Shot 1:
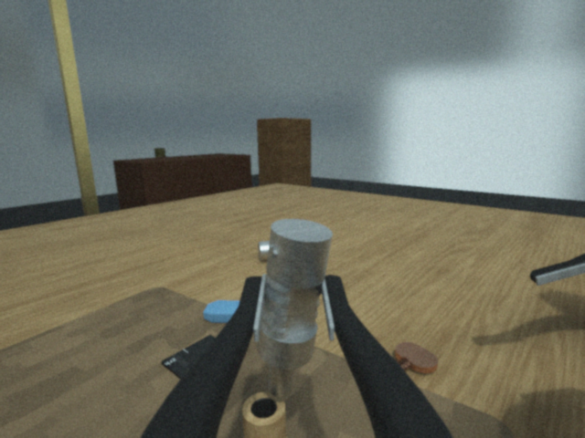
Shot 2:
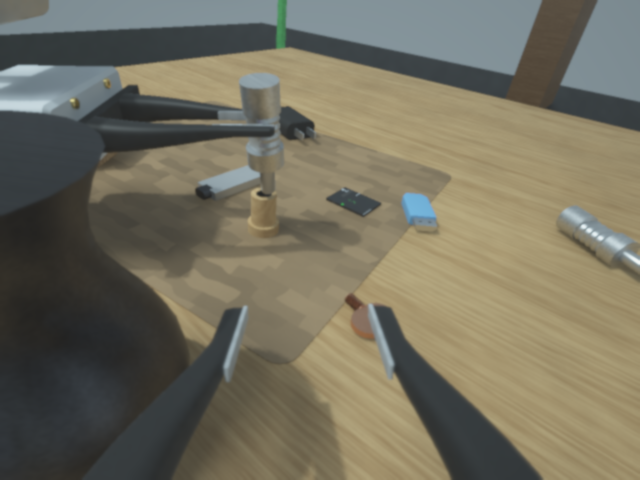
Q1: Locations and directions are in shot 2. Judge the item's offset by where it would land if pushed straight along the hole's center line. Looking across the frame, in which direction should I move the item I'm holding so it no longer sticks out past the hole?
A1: To the left.
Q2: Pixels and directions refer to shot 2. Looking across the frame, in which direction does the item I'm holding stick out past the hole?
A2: To the right.
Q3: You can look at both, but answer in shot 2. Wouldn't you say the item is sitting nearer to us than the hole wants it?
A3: Yes
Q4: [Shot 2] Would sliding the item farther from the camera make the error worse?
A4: No
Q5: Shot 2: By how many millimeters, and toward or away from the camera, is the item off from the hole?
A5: 5.5 mm toward the camera.
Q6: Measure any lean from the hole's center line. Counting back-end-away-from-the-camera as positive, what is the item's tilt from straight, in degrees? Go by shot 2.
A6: -8 degrees
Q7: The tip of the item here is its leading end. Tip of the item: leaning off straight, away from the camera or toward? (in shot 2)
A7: Away
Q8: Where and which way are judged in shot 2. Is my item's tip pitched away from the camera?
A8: Yes.
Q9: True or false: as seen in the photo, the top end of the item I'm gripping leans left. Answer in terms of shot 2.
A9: True
